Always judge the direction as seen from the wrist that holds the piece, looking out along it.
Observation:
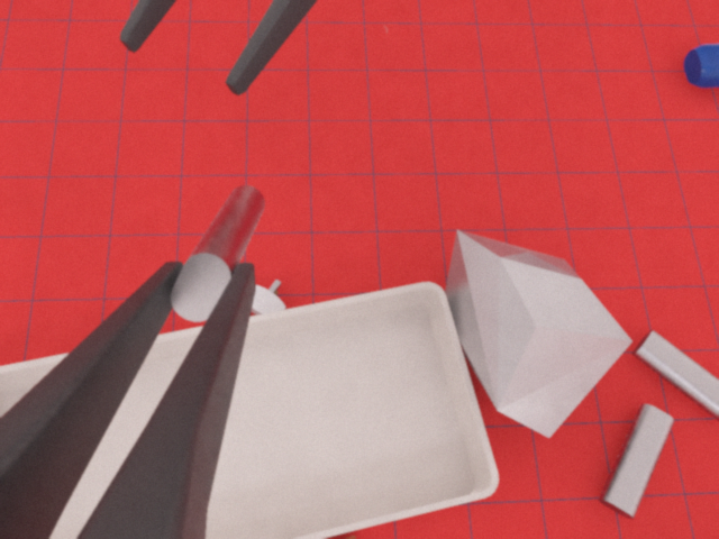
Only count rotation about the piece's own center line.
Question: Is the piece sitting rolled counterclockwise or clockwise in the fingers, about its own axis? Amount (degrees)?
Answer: clockwise, 28°
